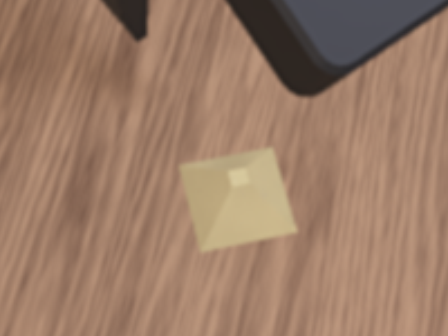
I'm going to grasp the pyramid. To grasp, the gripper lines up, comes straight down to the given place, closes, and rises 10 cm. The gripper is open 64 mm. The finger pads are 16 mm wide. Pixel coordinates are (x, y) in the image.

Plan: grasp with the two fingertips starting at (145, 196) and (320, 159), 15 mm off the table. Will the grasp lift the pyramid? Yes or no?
No
